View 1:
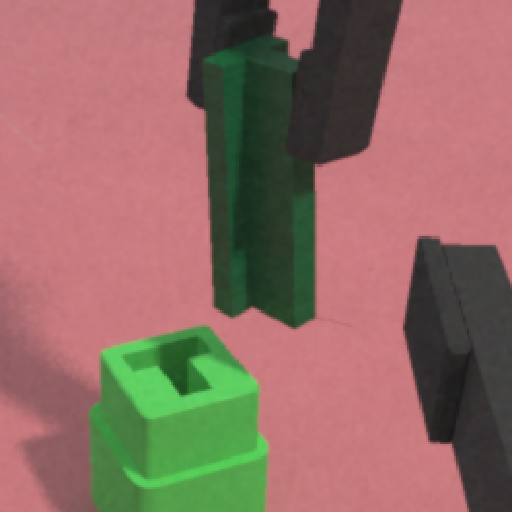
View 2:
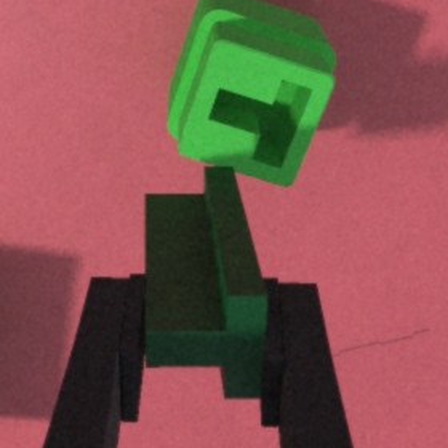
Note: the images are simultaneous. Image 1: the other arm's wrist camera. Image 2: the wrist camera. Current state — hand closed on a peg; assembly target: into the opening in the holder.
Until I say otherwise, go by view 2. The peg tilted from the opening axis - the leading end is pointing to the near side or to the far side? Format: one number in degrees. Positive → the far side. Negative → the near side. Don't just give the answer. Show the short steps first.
If it were straight, the peg would be seen about 25° from end-on
It's seen about 22° from end-on
Its tail end leans 25 - 22 = 3° to the near side, so its leading end points to the far side
=> 3

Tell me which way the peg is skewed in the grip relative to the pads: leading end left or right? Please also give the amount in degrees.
4 degrees left

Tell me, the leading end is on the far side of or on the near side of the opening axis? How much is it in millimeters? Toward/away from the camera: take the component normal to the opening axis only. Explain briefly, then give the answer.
View 2: leading end at (188, 207), opening at (255, 116)
View 1: leading end at (273, 307), opening at (178, 368)
Let g be the gap along the axis, d the offset away from view 2's camera, and s the offset to the right in view 2
s ≈ -12.5 mm
In view 2 it looks 11.9 mm out along the axis: 0.34 g + 0.93 d + 0.11 s = 11.9
In view 1 it looks 10.2 mm out along the axis: 0.81 g + 0.44 d + 0.38 s = 10.2
Solving: g = 13.4 mm, d = 9.4 mm
=> 9.4 mm to the far side

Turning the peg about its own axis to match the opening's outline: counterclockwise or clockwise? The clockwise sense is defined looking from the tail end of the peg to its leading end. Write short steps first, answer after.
Across its leading end, its midline runs from (144, 207) to (231, 207)
Matched to the opening, that would run from (146, 195) to (229, 219)
So it's rolled about 17° counterclockwise
=> Clockwise

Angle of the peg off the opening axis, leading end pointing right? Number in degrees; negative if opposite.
-3

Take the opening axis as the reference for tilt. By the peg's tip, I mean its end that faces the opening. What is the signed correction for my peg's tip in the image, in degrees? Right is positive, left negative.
3°
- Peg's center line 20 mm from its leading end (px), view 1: (271, 200)
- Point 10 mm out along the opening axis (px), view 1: (178, 318)
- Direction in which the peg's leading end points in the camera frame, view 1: [0.07, 0.89, 0.45]
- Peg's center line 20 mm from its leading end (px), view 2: (194, 260)
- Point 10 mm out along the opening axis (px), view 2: (259, 137)
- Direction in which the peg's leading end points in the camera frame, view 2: [-0.04, -0.41, 0.91]
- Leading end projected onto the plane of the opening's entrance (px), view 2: (187, 175)
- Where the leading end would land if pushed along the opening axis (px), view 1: (270, 372)

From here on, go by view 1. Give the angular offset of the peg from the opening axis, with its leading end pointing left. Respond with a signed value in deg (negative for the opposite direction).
-3

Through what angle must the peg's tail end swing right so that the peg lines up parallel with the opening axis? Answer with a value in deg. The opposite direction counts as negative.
3
